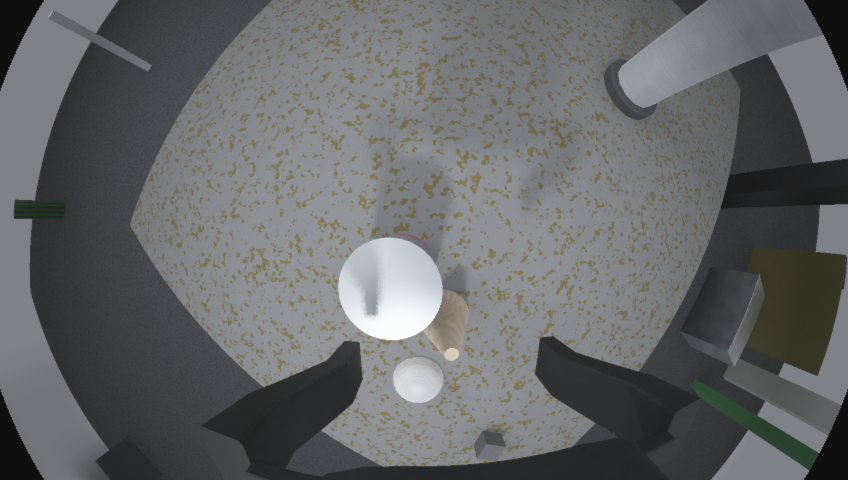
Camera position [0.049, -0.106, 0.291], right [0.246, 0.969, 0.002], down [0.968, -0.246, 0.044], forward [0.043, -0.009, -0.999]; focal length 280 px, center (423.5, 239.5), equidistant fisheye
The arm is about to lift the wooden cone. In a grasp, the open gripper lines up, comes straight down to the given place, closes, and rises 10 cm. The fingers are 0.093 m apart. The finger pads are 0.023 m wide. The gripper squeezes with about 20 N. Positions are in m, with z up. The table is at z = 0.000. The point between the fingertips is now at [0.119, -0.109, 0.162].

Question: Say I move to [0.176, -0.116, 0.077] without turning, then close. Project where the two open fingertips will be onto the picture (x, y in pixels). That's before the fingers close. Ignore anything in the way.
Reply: [393, 374] and [500, 371]

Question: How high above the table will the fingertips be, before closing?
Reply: 0.077 m

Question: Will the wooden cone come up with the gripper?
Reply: No
